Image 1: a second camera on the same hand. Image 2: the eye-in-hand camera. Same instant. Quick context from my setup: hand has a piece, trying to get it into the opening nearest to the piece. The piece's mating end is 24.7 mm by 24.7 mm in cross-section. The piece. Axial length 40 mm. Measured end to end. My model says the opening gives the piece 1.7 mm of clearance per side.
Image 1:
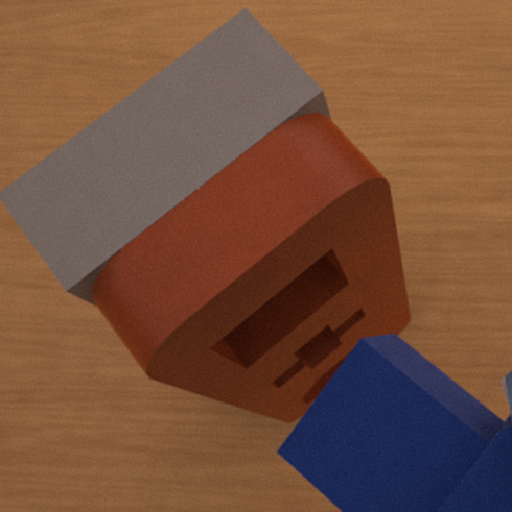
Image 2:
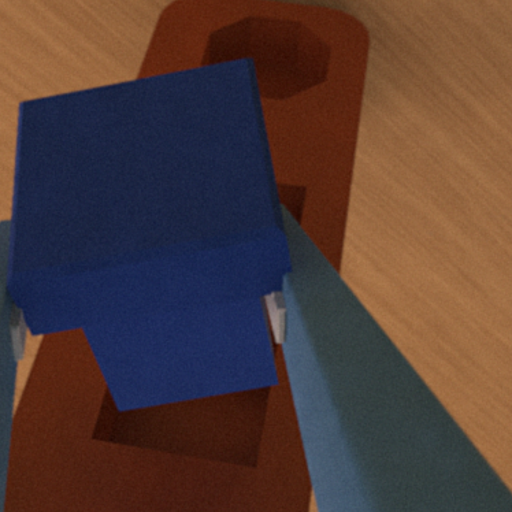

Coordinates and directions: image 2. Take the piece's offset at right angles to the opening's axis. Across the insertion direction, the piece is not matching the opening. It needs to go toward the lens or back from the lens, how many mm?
Back from the lens, 2.4 mm.
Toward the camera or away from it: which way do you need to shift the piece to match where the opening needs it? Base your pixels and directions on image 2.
Away
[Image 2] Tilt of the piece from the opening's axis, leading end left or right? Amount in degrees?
Right, 10 deg
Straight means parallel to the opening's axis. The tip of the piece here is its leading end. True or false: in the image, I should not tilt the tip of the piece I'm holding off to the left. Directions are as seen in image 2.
False
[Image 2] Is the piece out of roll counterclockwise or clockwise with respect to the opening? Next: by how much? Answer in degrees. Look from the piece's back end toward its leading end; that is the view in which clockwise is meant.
Counterclockwise, 16 deg
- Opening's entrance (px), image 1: [286, 312]
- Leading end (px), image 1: [340, 388]
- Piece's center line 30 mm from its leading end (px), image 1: [469, 498]
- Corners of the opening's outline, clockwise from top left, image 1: [209, 348], [332, 247], [349, 283], [246, 369]
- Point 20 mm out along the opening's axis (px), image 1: [350, 392]
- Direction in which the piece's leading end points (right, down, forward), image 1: [-0.76, -0.58, 0.28]
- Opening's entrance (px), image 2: [189, 382]
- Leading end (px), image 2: [192, 332]
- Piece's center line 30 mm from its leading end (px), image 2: [153, 206]
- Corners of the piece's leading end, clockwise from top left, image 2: [115, 286], [259, 261], [278, 384], [119, 411]
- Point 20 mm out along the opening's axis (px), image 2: [189, 314]
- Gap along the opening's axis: 18.5 mm
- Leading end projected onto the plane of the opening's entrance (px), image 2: [192, 394]
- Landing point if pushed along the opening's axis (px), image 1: [280, 314]
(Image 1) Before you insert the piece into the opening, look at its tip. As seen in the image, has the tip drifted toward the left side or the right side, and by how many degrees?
The left side, 10 degrees
